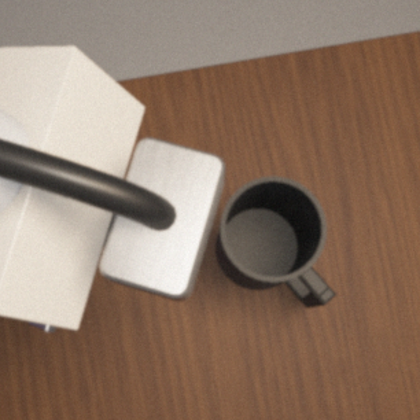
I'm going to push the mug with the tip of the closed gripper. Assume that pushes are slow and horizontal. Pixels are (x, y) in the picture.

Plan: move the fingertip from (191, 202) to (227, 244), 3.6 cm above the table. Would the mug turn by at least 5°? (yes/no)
yes
